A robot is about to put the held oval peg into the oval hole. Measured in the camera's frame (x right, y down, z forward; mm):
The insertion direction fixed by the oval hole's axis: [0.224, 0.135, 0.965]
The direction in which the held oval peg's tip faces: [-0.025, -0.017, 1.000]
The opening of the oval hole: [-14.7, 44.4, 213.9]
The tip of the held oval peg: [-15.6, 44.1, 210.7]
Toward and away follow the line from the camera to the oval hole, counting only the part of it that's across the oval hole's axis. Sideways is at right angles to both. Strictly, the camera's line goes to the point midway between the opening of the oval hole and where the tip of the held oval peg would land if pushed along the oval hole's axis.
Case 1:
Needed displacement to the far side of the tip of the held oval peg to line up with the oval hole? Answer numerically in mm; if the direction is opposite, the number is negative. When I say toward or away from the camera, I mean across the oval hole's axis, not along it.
-0.1
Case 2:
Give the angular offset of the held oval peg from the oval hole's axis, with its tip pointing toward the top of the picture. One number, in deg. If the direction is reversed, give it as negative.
12
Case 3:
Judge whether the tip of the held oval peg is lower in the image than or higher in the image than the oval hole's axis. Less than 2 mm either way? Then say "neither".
neither
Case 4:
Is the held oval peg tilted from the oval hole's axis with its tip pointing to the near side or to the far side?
Far side
